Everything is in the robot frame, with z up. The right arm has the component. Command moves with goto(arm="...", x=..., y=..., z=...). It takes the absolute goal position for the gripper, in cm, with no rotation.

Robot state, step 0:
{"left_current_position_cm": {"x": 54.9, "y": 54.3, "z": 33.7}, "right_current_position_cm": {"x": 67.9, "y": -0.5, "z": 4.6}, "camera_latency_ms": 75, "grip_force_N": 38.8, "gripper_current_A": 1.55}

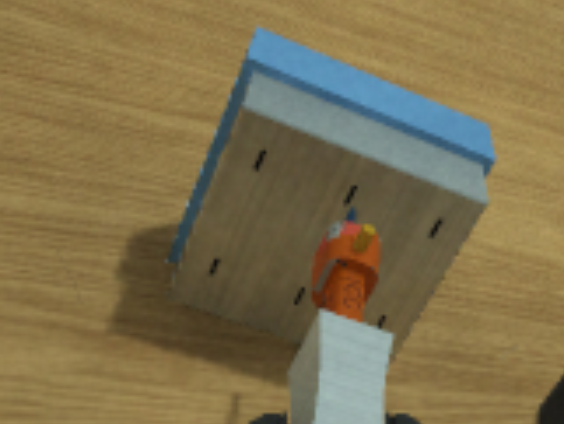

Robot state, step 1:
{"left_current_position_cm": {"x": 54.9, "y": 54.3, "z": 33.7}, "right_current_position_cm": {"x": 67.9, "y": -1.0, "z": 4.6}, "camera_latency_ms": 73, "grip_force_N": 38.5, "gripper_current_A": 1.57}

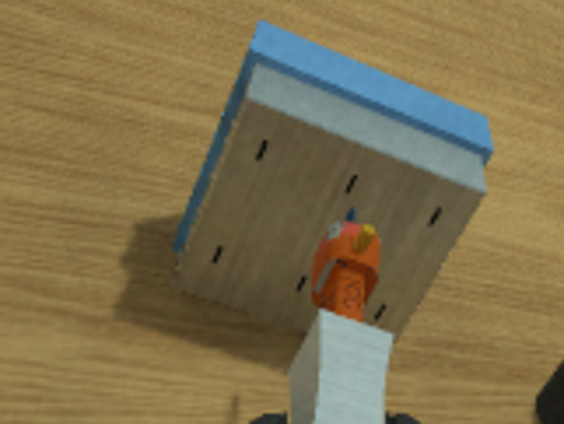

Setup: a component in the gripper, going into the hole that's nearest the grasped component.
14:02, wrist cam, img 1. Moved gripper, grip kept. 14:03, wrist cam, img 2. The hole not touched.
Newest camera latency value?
73 ms
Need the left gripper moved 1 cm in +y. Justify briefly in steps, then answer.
Now at {"x": 54.9, "y": 54.3, "z": 33.7}
Move by {"x": 0.0, "y": 1.0, "z": 0.0}
x: 54.9 + 0.0 = 54.9
y: 54.3 + 1.0 = 55.3
z: 33.7 + 0.0 = 33.7
=> goto(arm="left", x=54.9, y=55.3, z=33.7)
